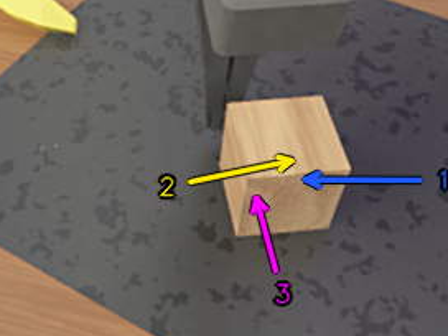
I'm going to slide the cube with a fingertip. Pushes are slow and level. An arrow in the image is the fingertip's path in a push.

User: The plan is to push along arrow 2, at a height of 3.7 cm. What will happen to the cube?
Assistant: It slides, and turns counterclockwise by about 25° (seen from above).
